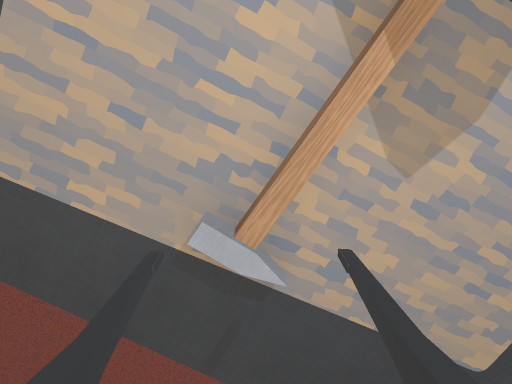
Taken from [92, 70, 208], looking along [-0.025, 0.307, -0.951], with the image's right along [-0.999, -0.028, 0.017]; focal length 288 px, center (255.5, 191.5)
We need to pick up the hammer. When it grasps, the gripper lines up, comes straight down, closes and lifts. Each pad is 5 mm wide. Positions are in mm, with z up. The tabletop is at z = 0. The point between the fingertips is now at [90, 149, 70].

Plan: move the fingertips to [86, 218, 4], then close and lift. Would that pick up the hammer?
No

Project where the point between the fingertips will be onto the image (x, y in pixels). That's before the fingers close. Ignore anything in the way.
[253, 285]
